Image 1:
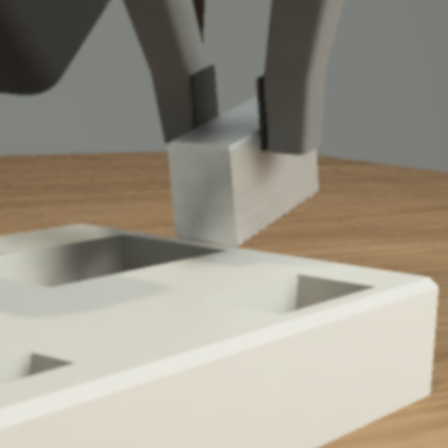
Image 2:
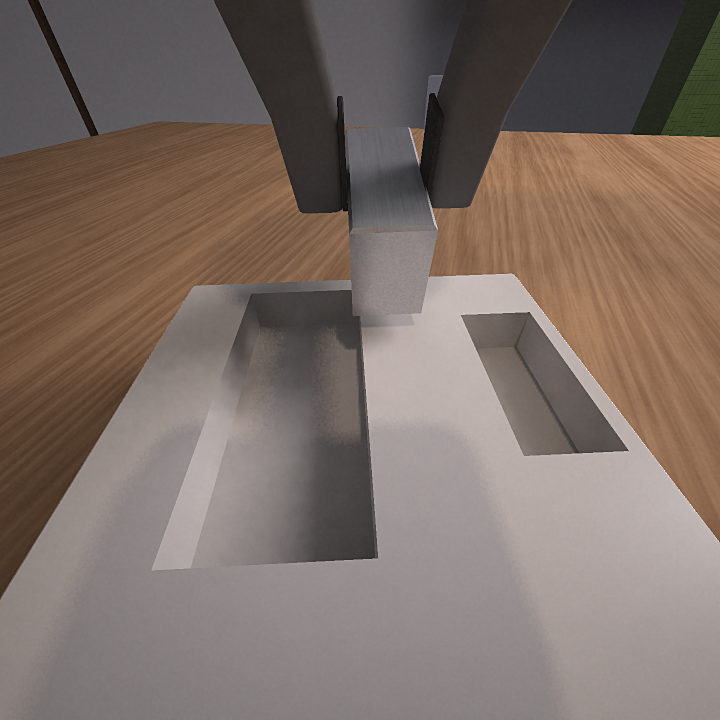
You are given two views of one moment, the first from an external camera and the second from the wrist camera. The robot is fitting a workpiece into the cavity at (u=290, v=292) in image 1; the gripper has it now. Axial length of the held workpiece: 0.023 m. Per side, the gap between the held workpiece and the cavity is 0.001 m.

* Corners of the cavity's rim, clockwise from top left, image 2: (460, 314), (529, 312), (629, 451), (523, 456)
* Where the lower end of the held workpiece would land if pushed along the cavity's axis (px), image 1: (247, 254)
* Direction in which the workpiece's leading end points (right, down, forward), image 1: [0.15, 0.95, 0.29]
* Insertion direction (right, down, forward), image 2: [0.02, 0.74, 0.67]
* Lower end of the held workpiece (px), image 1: (249, 215)
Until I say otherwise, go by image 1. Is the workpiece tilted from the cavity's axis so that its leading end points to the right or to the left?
Right
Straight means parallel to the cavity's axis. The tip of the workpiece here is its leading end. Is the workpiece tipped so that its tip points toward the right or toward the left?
Its tip points toward the right.
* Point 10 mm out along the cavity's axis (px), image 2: (543, 330)
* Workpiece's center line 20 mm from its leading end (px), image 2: (383, 185)
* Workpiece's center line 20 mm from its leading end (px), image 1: (243, 133)
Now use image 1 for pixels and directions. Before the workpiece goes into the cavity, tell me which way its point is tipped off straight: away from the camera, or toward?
Away
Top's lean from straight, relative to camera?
13° toward the camera.
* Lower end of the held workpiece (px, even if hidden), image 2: (380, 260)
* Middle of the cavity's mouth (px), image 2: (527, 368)
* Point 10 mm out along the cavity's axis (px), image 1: (294, 243)
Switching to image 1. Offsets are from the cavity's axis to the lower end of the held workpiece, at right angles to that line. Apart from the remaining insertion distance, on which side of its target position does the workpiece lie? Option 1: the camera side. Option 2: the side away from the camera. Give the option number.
2
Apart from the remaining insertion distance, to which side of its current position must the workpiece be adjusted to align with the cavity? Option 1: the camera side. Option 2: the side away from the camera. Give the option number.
1
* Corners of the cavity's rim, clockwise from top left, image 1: (199, 298), (298, 273), (376, 286), (282, 314)
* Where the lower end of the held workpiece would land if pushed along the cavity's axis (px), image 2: (379, 291)
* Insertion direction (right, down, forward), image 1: [-0.03, 0.99, 0.12]
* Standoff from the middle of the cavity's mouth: 9.3 mm
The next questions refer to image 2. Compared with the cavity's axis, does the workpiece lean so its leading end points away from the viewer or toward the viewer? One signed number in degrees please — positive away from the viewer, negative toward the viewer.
+14
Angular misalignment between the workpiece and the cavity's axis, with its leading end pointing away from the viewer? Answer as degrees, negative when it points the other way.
+14
